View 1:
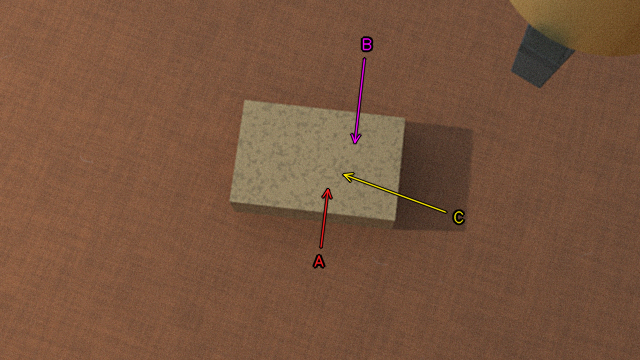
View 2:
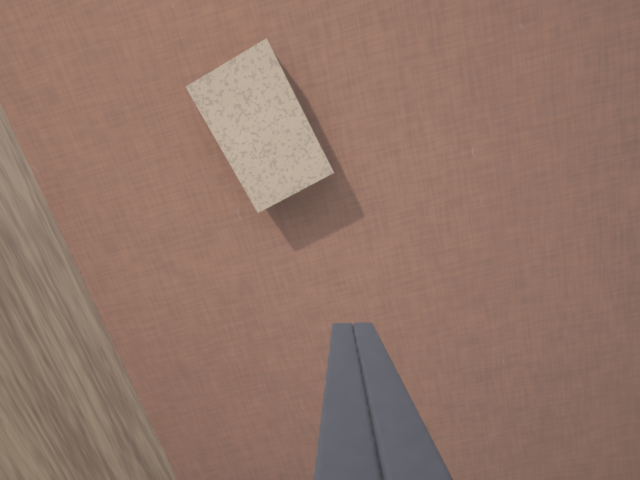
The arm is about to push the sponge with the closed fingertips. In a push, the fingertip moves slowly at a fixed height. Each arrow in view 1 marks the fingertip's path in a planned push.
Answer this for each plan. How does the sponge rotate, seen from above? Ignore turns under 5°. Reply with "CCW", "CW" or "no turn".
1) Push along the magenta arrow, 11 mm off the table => CW
